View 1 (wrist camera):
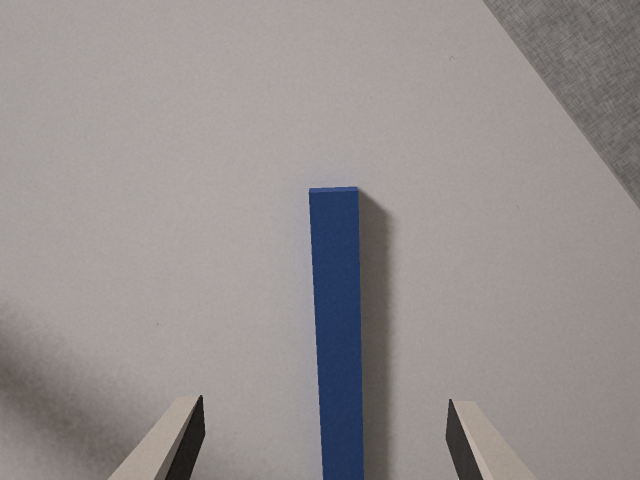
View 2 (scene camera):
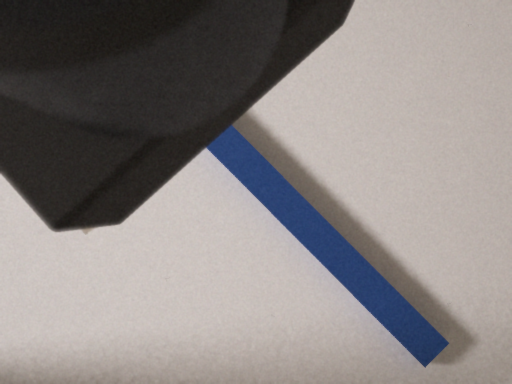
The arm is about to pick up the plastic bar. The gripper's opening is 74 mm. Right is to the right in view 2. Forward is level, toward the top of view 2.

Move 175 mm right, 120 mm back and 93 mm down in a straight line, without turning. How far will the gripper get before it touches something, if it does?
All the way
